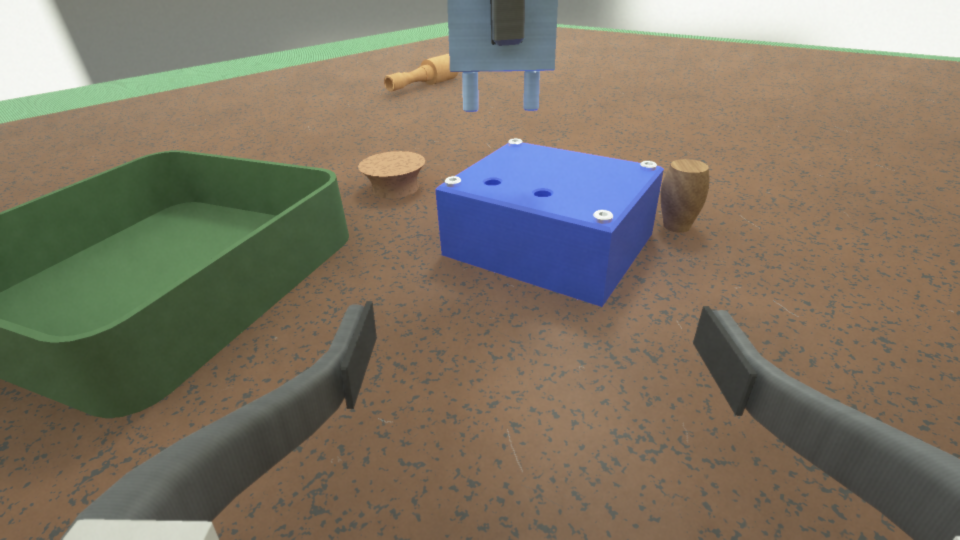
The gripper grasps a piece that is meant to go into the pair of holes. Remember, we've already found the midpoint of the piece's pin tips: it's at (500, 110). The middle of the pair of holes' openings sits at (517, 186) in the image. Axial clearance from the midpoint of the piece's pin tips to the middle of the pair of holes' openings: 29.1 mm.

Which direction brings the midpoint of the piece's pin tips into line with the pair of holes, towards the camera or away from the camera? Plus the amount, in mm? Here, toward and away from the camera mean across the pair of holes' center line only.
Towards, 6.8 mm

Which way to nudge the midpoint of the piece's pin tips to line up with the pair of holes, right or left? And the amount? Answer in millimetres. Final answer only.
Right, 6.2 mm

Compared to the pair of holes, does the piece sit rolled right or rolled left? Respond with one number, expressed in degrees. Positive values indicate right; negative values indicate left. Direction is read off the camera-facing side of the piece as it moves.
35

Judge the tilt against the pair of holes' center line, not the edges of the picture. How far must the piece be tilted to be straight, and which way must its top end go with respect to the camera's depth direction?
9 degrees, top end toward the camera

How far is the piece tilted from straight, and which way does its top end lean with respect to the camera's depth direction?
9 degrees, top end away from the camera

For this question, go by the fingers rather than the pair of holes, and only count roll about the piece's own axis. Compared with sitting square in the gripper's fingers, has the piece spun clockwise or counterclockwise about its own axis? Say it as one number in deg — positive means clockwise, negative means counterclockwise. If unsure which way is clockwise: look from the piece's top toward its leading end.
8
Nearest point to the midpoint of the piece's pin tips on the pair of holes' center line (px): (517, 115)
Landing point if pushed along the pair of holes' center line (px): (502, 180)
